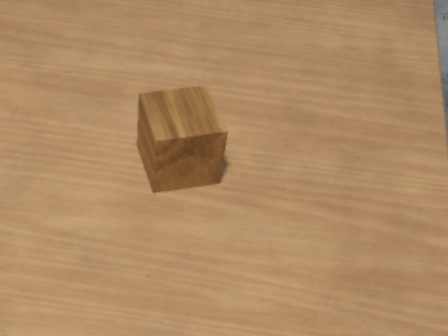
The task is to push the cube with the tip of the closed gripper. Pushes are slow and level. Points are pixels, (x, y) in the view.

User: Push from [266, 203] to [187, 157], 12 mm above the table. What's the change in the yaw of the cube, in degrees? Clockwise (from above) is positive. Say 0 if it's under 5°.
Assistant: -11
